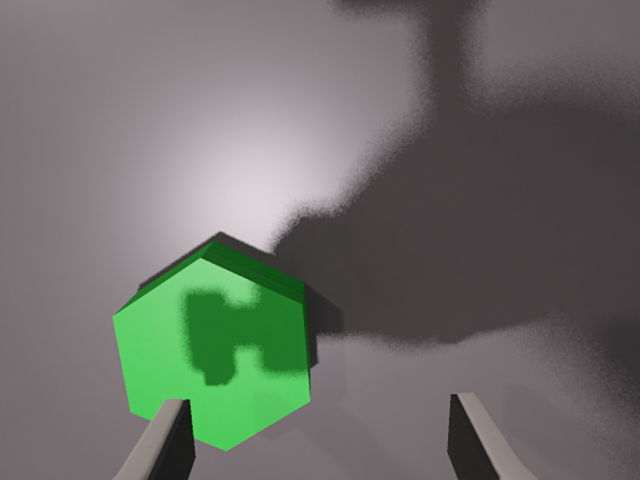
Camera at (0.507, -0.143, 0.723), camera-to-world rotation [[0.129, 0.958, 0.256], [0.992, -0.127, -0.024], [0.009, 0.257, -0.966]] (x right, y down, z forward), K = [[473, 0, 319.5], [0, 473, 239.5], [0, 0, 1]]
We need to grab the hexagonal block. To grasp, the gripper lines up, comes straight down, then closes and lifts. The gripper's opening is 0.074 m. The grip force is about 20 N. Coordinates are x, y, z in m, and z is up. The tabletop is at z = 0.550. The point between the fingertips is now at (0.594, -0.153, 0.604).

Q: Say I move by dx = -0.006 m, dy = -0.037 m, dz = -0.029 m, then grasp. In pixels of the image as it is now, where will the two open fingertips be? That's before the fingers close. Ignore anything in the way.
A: (105, 373) and (319, 368)

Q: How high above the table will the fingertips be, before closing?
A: 0.025 m

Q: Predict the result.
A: The fingers miss it, and close on air.
